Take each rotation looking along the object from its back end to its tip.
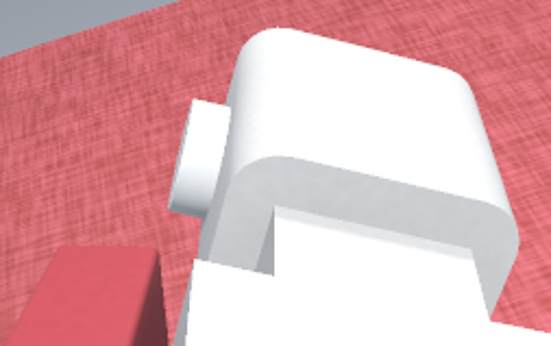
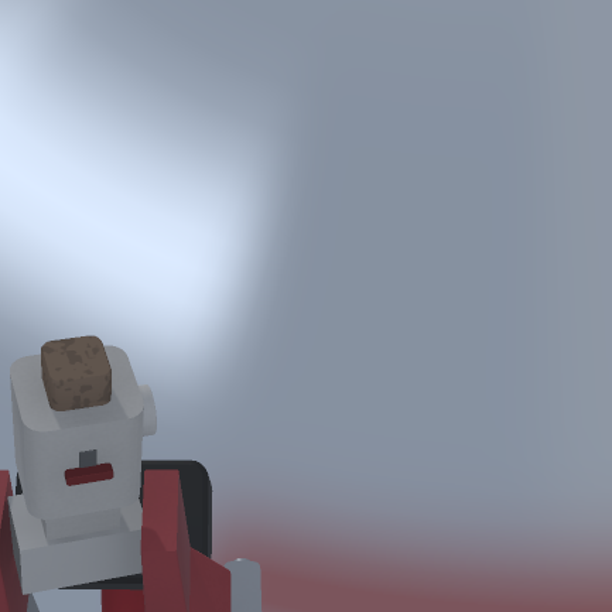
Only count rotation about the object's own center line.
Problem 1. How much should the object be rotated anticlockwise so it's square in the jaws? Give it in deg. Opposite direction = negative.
16

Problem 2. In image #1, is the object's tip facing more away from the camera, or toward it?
away
